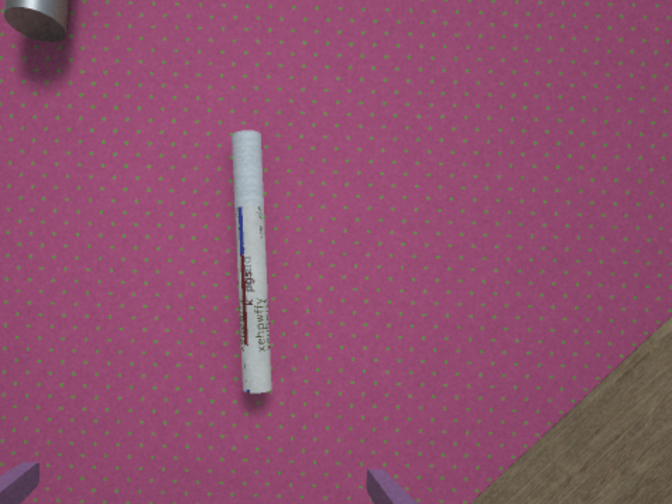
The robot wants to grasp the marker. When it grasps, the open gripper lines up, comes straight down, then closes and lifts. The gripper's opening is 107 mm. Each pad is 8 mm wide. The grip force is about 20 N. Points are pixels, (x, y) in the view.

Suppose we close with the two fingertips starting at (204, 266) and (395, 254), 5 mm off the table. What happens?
It's held firmly, and lifts cleanly.
